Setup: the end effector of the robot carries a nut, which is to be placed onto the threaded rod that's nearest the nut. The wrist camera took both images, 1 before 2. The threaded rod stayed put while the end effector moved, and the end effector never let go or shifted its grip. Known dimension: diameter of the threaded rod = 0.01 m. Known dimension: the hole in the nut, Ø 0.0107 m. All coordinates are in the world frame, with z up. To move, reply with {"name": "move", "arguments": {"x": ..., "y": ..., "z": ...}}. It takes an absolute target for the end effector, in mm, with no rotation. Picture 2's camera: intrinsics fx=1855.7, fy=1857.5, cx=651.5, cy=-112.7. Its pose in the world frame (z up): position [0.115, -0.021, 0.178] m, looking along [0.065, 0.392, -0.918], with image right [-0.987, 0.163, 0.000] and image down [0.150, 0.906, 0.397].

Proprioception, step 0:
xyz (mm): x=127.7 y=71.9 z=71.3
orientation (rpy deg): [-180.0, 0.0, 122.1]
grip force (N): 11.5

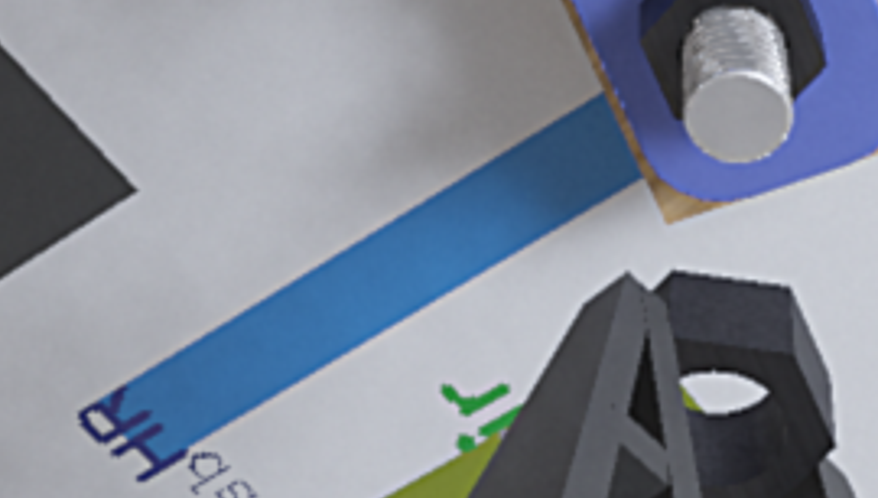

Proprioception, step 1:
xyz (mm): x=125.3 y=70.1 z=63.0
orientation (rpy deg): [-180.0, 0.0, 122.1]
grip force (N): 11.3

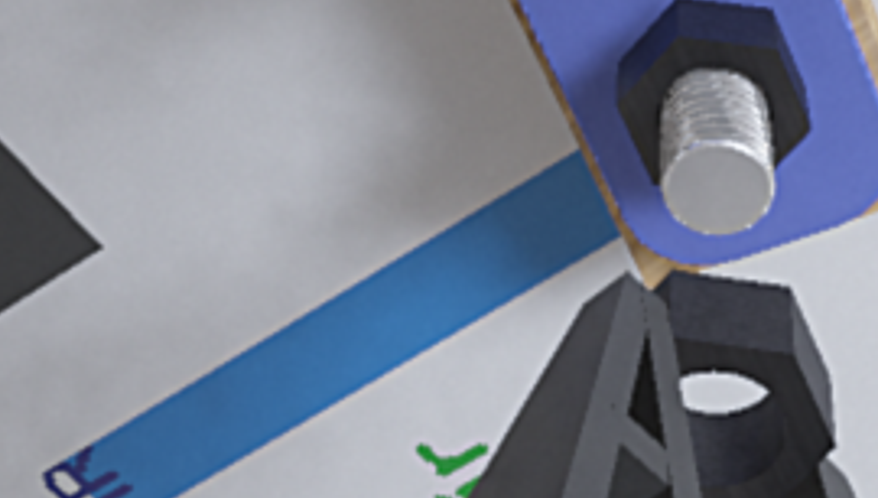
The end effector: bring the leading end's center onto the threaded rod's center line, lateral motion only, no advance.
{"name": "move", "arguments": {"x": 123.8, "y": 66.6, "z": 63.0}}
